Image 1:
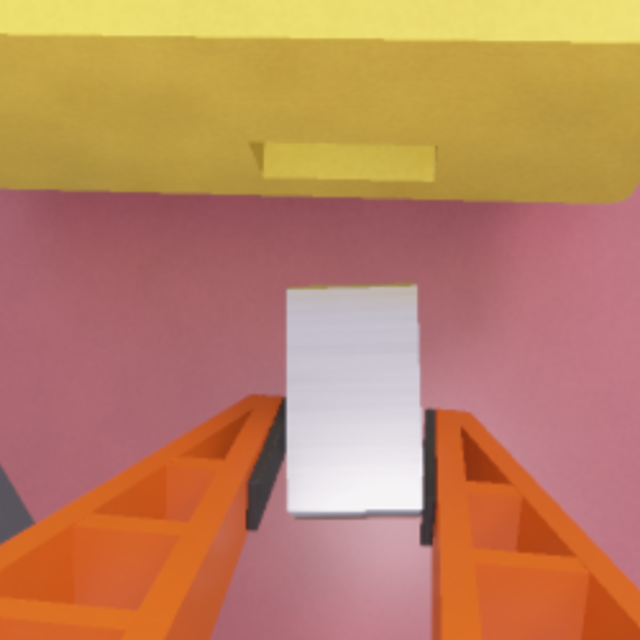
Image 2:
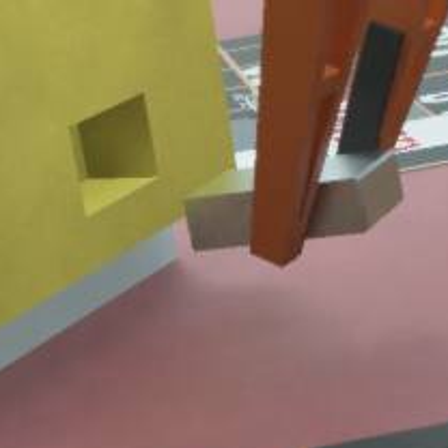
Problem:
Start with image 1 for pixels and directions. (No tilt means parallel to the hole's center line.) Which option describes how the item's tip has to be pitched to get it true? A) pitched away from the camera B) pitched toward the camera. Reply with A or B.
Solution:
B
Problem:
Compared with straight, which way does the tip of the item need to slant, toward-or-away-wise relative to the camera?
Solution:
Toward the camera
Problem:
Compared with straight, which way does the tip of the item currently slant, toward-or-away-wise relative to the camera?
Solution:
Away from the camera
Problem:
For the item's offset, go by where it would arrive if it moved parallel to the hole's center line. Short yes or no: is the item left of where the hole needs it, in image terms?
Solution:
No
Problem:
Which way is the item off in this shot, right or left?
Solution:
It's off to the right.
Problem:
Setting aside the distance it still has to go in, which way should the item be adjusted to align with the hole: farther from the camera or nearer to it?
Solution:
Nearer
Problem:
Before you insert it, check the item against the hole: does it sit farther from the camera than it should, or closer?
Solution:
Farther
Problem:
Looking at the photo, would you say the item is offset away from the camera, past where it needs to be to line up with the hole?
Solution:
Yes
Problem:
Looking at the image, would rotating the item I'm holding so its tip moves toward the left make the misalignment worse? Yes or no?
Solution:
Yes
